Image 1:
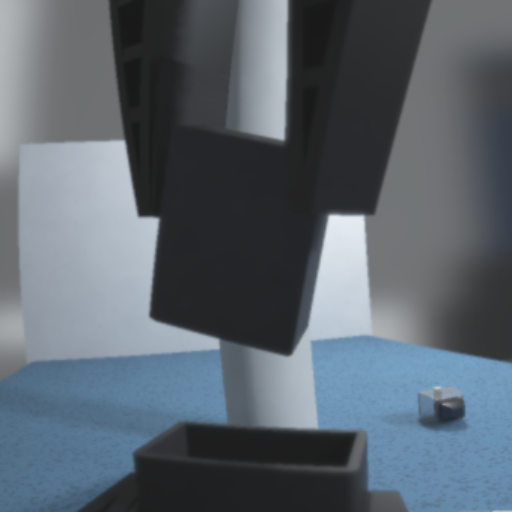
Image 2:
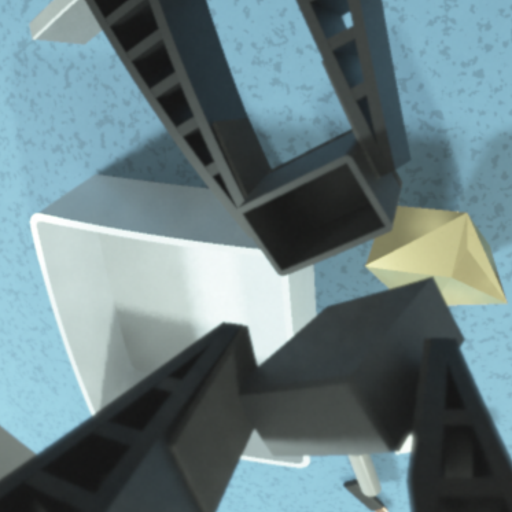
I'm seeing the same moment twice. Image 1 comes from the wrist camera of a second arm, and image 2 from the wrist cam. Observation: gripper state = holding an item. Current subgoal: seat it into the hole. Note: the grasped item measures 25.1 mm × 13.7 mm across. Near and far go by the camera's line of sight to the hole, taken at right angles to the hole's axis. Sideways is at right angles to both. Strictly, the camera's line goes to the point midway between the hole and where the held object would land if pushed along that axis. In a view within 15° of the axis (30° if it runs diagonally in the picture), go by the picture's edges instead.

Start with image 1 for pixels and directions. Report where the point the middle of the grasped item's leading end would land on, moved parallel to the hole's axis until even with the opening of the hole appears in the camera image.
x=232, y=406
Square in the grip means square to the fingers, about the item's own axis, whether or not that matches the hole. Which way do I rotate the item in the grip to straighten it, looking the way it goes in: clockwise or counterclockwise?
clockwise
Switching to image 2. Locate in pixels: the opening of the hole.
x=311, y=220
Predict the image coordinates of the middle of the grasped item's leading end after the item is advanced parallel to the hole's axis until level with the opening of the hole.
x=400, y=280
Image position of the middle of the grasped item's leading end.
x=394, y=321
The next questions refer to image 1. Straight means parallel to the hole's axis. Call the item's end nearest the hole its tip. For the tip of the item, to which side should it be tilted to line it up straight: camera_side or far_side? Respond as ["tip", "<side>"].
["tip", "camera_side"]
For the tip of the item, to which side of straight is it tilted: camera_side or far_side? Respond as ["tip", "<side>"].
["tip", "far_side"]
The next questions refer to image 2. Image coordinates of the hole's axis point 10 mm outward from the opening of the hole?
x=298, y=244
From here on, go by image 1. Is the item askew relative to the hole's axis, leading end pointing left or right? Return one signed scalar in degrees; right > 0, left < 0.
-8
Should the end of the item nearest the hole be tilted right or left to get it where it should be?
right
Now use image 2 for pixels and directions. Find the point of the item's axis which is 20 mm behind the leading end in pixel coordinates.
x=345, y=378
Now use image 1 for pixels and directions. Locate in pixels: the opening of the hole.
x=255, y=444
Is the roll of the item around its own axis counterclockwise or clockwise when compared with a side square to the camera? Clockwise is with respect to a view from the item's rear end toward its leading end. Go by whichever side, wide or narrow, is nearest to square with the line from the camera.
Clockwise
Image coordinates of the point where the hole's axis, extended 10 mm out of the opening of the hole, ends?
x=252, y=373
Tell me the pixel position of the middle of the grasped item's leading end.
x=230, y=326
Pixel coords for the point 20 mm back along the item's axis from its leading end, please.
x=247, y=214
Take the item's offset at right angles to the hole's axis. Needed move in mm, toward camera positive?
22.6 mm
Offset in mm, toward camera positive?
-22.6 mm
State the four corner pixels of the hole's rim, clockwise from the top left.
x=143, y=452, x=185, y=423, x=357, y=432, x=347, y=467
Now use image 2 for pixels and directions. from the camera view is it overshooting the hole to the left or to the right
to the right
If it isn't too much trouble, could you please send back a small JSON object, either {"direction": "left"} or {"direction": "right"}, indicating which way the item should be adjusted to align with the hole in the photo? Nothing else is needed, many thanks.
{"direction": "left"}
